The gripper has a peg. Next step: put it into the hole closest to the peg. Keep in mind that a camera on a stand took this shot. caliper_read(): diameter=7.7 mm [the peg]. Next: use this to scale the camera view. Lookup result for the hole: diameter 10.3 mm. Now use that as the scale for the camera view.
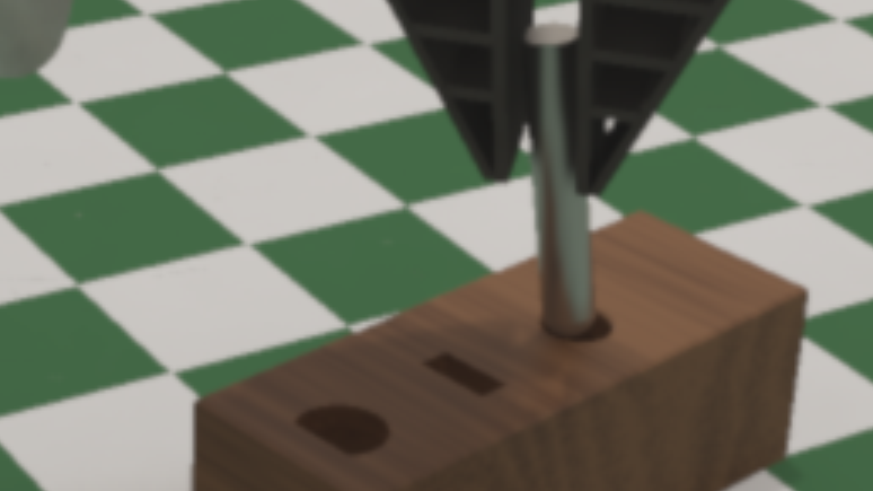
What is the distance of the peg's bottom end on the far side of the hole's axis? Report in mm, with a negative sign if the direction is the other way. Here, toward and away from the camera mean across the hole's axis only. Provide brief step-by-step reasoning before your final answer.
Bottom at (570, 332), hole at (576, 322)
Gap along the axis ≈ 0.3 mm
Pushed straight in, it lands at (570, 334)
Its miss has a component of 12.4 px nearer to the camera
Scale that way ≈ 3.42 px/mm
Offset = 12.4 / 3.42 = 3.6 mm
Final answer: -3.6
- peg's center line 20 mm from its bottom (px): (561, 204)
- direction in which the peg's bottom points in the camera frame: [0.09, 0.90, 0.42]
